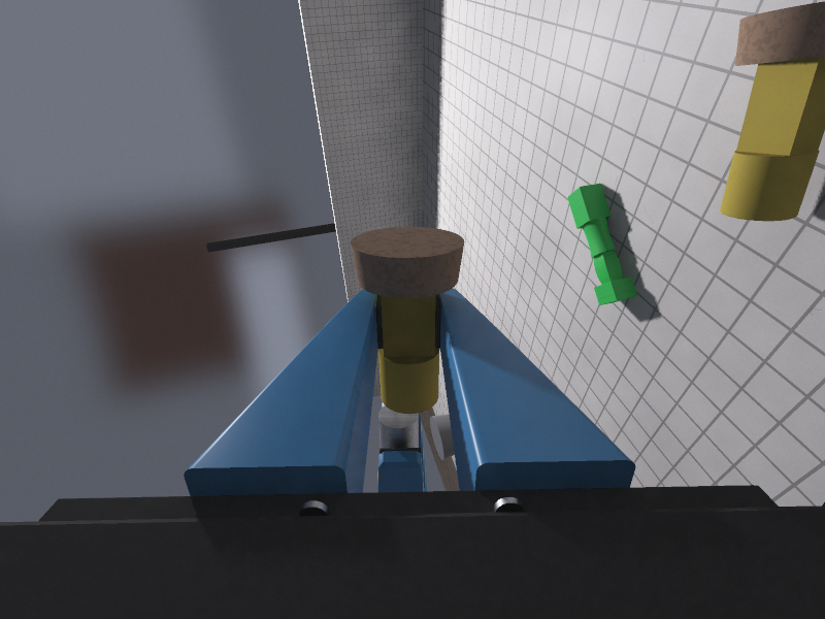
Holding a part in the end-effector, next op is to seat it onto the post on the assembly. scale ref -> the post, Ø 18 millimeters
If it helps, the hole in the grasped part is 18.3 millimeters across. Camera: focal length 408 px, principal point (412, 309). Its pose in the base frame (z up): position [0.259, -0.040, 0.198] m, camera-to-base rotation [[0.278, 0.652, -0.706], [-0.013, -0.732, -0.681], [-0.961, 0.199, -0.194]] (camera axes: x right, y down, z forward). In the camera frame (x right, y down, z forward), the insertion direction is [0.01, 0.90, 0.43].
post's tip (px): (398, 414)
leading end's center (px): (409, 395)
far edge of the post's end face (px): (398, 401)
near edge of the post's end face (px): (398, 428)
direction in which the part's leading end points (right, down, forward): [0.01, 0.90, 0.43]
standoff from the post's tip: 10.4 mm
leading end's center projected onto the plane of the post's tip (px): (410, 414)
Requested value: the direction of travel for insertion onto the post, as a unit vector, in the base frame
[0.29, -0.95, 0.09]
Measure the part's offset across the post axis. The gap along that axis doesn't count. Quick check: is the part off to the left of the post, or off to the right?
It's off to the right.
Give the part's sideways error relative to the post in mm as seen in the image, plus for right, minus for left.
+5.1 mm
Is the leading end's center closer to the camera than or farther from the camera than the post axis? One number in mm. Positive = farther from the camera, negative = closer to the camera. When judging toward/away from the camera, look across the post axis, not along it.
-0.4
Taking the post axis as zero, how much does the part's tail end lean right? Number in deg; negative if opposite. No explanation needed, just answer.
0.0
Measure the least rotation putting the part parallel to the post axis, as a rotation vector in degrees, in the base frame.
[0, 0, 0]
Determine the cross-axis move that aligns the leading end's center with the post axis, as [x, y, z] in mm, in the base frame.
[-1.6, 0.0, 4.9]
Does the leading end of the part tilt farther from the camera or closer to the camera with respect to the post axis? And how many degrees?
0.0°
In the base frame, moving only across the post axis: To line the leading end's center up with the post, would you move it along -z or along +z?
+z
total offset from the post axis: 5.1 mm
